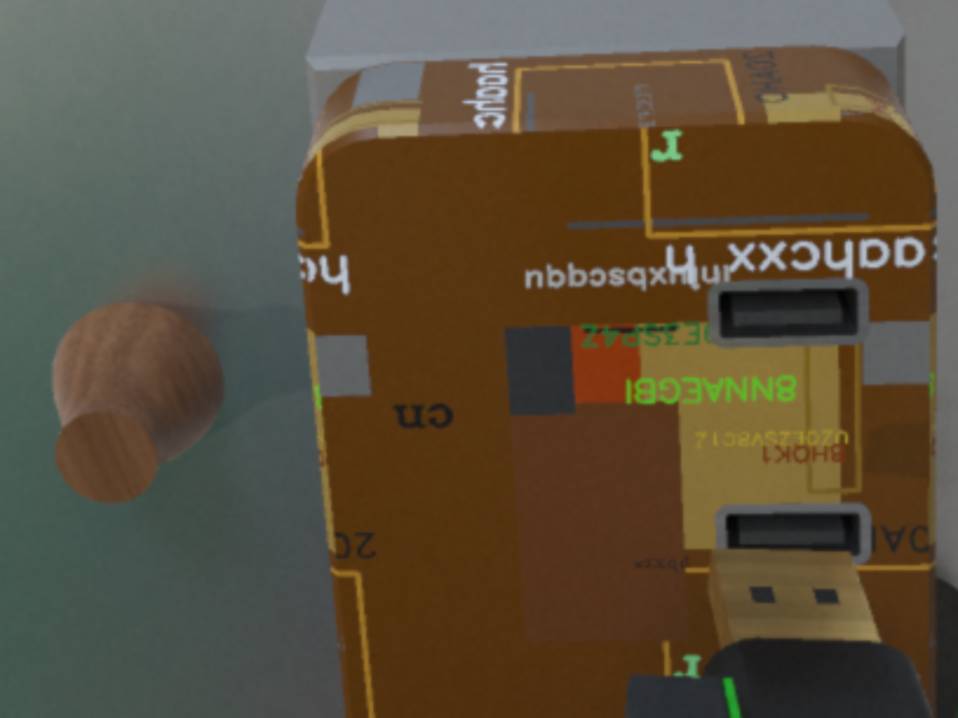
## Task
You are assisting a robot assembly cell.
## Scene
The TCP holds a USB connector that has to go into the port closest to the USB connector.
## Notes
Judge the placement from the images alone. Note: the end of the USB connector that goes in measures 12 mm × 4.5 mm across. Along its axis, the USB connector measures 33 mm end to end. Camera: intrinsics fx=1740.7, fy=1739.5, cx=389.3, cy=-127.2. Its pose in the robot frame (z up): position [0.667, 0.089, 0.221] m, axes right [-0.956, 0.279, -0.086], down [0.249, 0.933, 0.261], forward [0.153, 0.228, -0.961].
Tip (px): (778, 569)
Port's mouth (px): (792, 534)
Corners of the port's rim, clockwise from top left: (725, 513), (859, 511), (860, 556), (726, 557)
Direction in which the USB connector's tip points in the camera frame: [0.02, -0.33, 0.94]
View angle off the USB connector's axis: 42°
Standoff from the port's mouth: 11.4 mm
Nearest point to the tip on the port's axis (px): (810, 617)
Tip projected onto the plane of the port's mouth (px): (762, 489)
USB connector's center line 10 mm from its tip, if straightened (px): (794, 649)
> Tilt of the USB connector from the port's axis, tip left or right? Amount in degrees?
Left, 3°
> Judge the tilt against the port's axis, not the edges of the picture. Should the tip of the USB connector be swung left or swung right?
It should be swung right.
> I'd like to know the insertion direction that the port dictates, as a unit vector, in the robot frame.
[0.00, 0.00, -1.00]
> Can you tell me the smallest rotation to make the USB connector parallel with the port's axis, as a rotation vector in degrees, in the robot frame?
[5, 3, 0]
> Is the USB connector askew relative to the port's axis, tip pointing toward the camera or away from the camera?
Toward
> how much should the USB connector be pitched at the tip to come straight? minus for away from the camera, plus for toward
-5°
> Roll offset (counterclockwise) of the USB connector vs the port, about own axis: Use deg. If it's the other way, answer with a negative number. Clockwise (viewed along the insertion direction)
-6
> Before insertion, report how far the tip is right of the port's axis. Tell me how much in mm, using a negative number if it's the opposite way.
-1.9
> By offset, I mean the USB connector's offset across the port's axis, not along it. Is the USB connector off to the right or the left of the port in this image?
The left
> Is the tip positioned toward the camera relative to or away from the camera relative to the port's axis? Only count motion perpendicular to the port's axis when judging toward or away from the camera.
Toward
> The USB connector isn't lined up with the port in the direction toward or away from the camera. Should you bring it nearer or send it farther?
Farther
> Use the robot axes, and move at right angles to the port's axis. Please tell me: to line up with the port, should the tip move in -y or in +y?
+y
